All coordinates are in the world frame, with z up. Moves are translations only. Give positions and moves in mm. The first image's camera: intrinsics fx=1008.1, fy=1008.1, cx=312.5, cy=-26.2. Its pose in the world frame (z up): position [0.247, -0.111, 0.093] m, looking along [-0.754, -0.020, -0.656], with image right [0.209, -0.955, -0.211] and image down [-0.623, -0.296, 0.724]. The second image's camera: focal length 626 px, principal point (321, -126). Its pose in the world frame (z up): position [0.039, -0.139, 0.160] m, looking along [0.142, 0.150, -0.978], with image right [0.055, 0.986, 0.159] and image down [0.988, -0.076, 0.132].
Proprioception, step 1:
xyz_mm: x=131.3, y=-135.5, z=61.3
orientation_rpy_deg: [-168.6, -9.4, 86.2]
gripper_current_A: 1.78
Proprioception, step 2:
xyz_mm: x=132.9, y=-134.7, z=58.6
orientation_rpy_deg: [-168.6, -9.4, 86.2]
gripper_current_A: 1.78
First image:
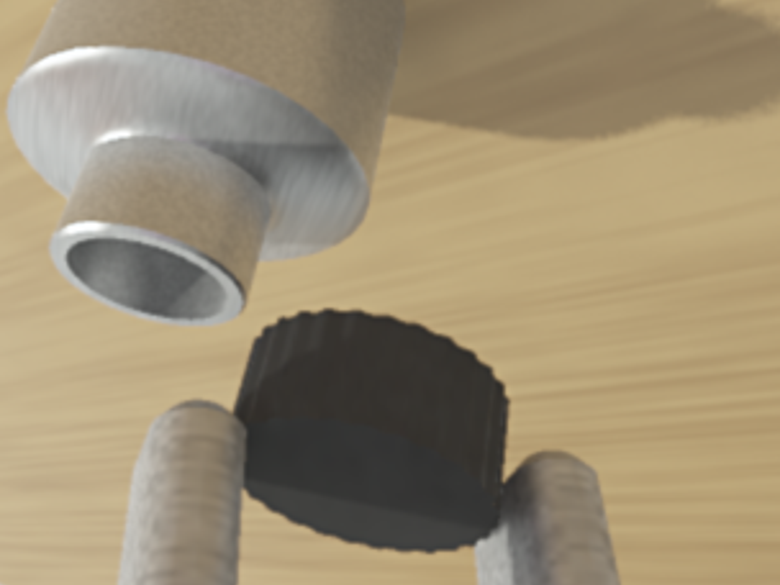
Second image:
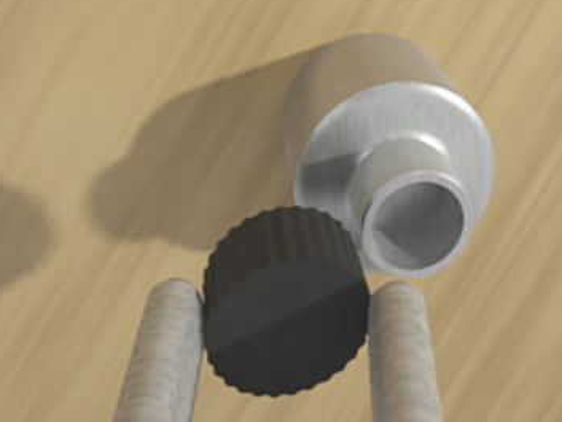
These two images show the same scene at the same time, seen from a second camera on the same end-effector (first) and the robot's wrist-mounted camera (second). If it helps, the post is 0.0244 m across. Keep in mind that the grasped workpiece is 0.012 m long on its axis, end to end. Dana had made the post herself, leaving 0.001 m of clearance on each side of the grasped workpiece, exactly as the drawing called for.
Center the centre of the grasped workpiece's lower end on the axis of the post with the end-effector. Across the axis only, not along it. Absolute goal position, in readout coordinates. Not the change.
x=131.6, y=-105.7, z=58.6
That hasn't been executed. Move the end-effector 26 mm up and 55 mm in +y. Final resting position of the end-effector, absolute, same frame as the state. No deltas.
x=132.9, y=-79.7, z=84.6
